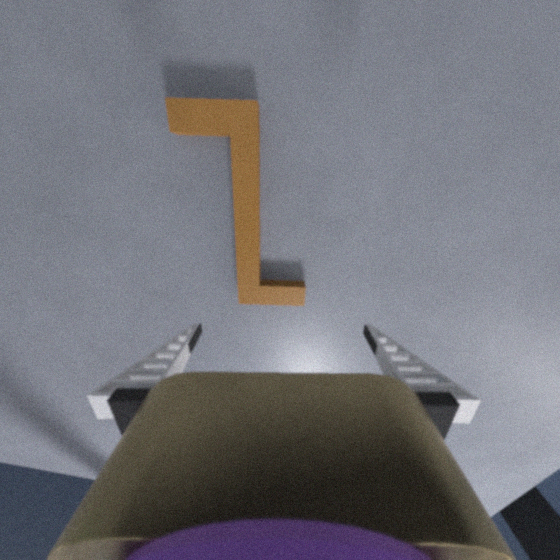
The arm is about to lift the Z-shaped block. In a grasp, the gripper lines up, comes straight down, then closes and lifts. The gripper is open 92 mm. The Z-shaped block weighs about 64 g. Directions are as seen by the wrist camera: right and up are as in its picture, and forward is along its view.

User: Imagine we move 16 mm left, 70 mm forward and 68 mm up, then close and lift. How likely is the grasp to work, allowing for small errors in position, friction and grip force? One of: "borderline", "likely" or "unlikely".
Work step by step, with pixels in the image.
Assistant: Open fingertips: (210, 232) and (316, 233)
Their height above the table: 5 mm
Way in: clear.
The fingers overlap it by 10 mm from their tips.
Width at the pads: 19 mm
Once gripped, the pads press on it head-on.
Weight: about 64 g
Center of mass: (247, 217), 13 mm horizontally from the middle of where it's gripped
The pads can hold that.
Answer: likely

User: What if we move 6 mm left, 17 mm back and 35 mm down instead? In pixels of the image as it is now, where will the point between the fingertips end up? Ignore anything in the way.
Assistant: (270, 405)

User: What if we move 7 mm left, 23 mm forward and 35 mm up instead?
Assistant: (271, 269)

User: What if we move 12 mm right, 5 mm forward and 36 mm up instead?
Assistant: (302, 266)

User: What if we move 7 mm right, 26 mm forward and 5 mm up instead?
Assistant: (291, 313)

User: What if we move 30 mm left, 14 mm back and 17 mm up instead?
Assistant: (224, 300)

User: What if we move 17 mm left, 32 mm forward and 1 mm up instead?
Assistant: (257, 317)

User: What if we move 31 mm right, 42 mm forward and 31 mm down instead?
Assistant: (323, 357)

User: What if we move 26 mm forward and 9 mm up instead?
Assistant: (282, 307)
